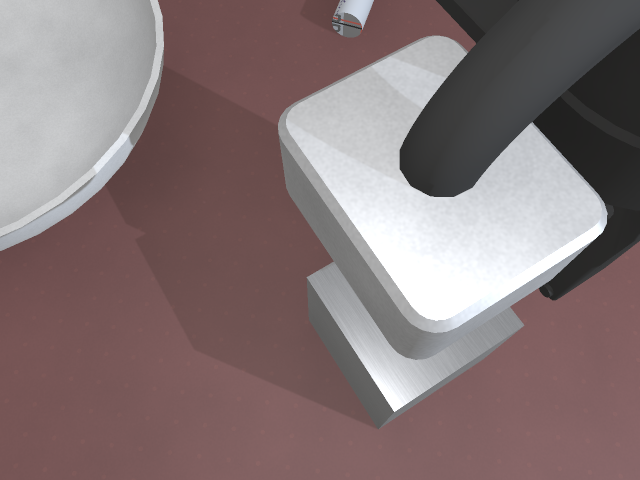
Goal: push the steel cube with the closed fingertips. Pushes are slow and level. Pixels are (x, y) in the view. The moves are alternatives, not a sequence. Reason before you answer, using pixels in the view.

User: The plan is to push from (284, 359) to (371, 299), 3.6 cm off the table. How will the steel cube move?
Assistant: Center of mass: (403, 322)
Looking along the push, its line passes 1.1 cm left of the center of mass.
Pushing on the left turns it clockwise.
Answer: It slides, and turns clockwise by about 15° (seen from above).

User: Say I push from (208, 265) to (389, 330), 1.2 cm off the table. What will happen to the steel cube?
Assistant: Center of mass: (403, 322)
Looking along the push, its line passes 0.1 cm right of the center of mass.
The fingertip meets that side 38° from head-on, so it slides along it, and the force ends up right of the center of mass.
That turns it counterclockwise.
Answer: It slides, and turns counterclockwise by about 25° (seen from above).

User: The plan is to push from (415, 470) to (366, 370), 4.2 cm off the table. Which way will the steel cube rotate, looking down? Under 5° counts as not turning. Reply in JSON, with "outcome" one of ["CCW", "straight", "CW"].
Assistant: Center of mass: (403, 322)
Looking along the push, its line passes 2.3 cm left of the center of mass.
Pushing on the left turns it clockwise.
Answer: {"outcome": "CW"}

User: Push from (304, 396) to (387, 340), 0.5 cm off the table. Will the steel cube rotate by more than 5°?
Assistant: Center of mass: (403, 322)
Looking along the push, its line passes 0.1 cm left of the center of mass.
That leaves almost no lever to turn it.
Answer: No.

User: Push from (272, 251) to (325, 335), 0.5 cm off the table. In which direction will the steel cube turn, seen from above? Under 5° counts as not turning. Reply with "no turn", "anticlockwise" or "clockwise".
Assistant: Center of mass: (403, 322)
Looking along the push, its line passes 2.3 cm right of the center of mass.
Pushing on the right turns it counterclockwise.
Answer: anticlockwise
